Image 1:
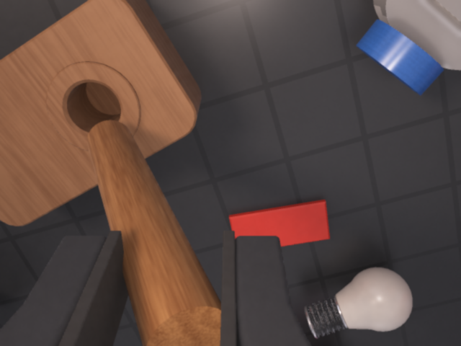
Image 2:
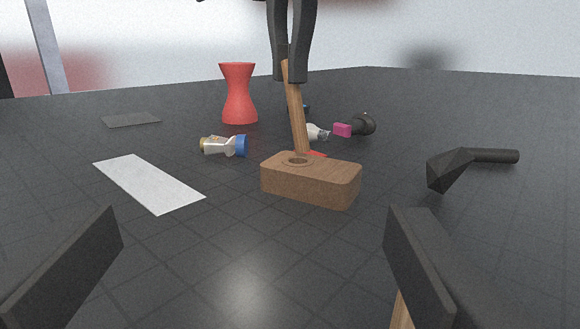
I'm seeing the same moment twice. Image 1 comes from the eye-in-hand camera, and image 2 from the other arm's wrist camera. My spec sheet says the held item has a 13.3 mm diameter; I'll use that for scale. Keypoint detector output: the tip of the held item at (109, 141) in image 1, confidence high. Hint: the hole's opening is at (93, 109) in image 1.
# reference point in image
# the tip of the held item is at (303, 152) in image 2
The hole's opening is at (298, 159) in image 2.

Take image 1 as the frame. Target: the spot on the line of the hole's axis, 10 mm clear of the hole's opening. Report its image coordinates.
(82, 120)
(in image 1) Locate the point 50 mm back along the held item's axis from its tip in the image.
(145, 230)
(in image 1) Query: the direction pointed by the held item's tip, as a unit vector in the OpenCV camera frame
[-0.37, -0.42, 0.83]
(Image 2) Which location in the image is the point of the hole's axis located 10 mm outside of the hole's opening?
(298, 148)
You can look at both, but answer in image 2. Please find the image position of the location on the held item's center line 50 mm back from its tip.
(293, 96)
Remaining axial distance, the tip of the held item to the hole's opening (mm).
4 mm
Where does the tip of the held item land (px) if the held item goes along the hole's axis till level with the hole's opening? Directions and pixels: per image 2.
(303, 156)
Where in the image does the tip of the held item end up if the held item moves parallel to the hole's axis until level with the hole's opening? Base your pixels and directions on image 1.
(113, 136)
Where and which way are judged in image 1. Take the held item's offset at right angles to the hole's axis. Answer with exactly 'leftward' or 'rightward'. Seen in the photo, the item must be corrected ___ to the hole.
leftward
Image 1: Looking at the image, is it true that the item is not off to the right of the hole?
No
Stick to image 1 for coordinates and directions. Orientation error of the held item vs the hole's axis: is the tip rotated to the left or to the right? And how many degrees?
Left, 22°
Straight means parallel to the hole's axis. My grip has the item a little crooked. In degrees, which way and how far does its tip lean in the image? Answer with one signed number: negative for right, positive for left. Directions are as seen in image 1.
22°
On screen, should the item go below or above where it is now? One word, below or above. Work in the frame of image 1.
above
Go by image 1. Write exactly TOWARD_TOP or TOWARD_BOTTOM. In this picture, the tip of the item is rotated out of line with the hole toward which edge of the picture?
TOWARD_TOP
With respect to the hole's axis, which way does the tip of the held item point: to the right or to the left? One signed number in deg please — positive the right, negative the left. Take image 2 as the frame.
+11
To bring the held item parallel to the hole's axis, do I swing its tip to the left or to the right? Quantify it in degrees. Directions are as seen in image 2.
Left, 11°
